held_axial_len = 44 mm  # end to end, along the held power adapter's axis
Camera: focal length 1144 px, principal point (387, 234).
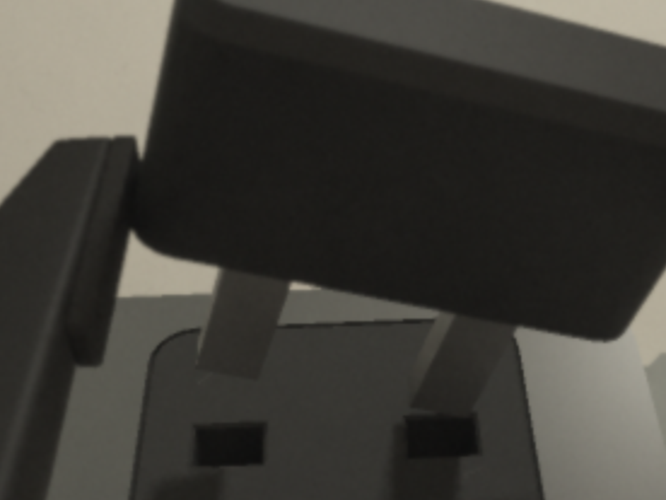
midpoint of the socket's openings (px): (335, 439)
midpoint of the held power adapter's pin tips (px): (333, 381)
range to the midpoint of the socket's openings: 12.0 cm
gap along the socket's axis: 5.3 mm
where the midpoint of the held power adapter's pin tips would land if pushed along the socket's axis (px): (336, 414)

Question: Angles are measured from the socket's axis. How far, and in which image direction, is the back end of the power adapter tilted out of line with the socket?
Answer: 18° to the right

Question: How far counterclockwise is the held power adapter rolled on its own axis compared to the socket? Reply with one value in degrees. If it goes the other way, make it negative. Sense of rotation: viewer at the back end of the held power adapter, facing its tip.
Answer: -1

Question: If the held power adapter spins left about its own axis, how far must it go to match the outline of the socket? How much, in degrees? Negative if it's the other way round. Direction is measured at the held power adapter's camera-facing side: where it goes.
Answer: -1

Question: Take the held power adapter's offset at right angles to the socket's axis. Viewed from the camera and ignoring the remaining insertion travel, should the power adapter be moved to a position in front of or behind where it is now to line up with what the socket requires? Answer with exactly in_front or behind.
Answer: in_front

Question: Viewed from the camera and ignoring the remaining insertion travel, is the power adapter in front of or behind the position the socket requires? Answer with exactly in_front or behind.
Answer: behind
